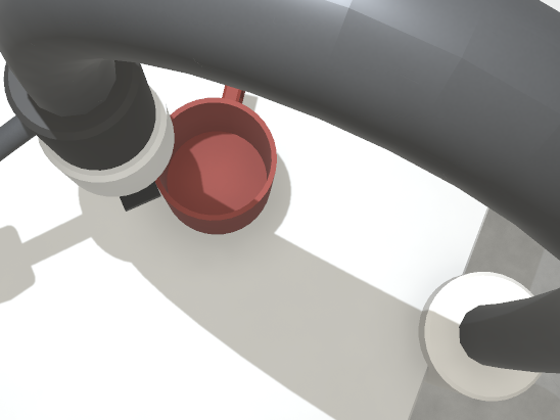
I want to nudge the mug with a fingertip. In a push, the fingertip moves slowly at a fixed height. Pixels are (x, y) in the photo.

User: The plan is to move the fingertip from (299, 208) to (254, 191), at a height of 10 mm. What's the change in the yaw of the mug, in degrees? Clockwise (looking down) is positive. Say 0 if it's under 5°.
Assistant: 0
